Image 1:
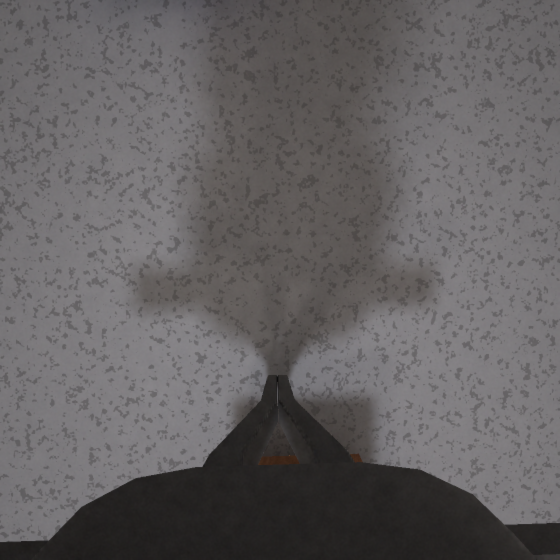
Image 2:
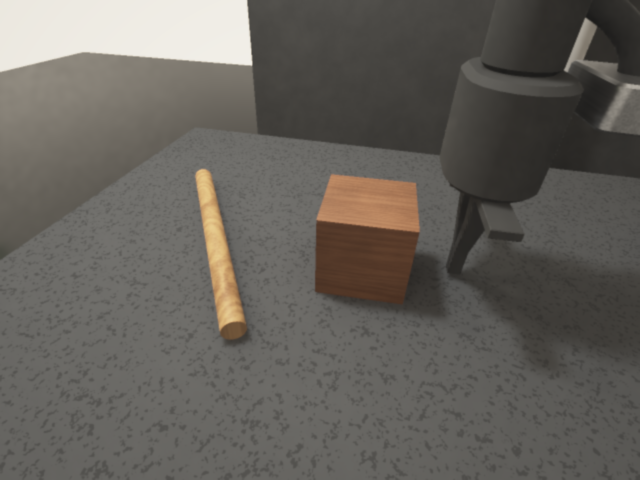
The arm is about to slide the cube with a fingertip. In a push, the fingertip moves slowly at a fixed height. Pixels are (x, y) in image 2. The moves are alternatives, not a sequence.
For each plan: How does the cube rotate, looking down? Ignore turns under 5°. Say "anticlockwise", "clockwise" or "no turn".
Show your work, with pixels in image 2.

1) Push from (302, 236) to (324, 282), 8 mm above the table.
Center of mass: (365, 237)
Looking along the push, its line passes 37 mm right of the center of mass.
Pushing on the right turns it counterclockwise.
Answer: anticlockwise

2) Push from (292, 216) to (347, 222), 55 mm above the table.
Center of mass: (365, 237)
Looking along the push, its line passes 16 mm right of the center of mass.
Pushing on the right turns it counterclockwise.
Answer: anticlockwise
